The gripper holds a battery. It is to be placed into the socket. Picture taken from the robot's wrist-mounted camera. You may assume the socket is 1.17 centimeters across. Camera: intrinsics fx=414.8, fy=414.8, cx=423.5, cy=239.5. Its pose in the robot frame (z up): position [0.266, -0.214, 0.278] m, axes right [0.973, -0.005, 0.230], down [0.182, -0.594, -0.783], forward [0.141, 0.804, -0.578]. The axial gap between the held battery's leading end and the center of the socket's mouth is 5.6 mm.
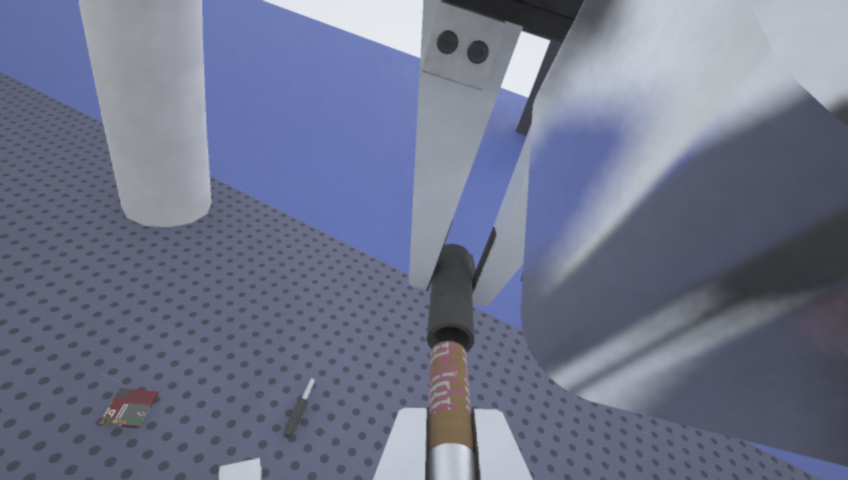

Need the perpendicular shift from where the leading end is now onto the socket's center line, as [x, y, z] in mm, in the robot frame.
[0.7, -0.1, -0.3]
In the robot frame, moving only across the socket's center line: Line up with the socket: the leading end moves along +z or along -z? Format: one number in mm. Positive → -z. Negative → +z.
+0.3
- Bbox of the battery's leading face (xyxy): [431, 341, 465, 365]
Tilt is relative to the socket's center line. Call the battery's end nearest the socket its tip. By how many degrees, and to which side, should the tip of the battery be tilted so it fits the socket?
2° to the right
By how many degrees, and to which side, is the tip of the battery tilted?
2° to the left
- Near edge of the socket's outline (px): [450, 326]
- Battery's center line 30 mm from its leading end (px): [451, 449]
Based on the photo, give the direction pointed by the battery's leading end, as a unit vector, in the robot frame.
[0.05, 1.00, -0.08]
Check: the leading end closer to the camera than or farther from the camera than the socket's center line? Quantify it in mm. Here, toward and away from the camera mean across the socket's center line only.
Closer, 0.5 mm
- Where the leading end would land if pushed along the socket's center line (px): [448, 338]
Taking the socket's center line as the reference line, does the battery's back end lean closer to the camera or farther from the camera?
Closer
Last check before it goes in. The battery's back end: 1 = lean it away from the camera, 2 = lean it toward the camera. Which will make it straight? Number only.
1
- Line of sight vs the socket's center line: 48°
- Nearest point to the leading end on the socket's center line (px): [450, 354]
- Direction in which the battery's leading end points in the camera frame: [0.03, -0.52, 0.85]
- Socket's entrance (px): [450, 340]
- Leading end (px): [448, 353]
